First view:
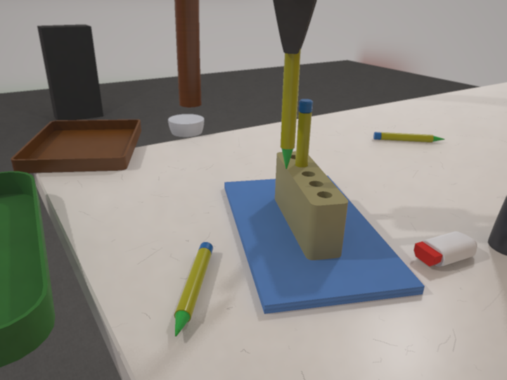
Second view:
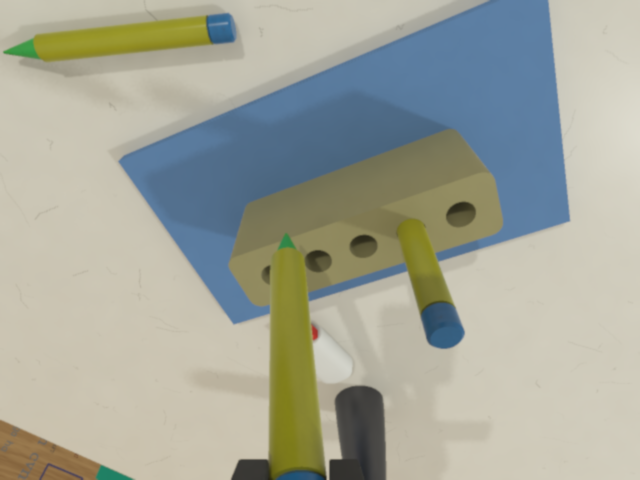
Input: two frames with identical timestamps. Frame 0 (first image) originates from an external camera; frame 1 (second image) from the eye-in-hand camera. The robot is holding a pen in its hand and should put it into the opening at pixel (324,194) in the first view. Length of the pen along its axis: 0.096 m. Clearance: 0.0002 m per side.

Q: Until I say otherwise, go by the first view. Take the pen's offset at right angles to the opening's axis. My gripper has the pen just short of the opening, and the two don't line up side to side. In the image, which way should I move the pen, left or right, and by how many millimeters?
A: Right, 29.9 mm
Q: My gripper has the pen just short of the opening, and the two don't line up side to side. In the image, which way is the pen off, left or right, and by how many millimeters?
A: Left, 29.9 mm
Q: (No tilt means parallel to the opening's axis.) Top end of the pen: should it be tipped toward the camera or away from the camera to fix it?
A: toward
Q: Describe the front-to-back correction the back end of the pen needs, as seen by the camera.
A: Leaning toward the camera
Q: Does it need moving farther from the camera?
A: No.
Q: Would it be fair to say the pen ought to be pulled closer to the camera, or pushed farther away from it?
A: pulled
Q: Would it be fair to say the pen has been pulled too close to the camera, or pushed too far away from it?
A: pushed
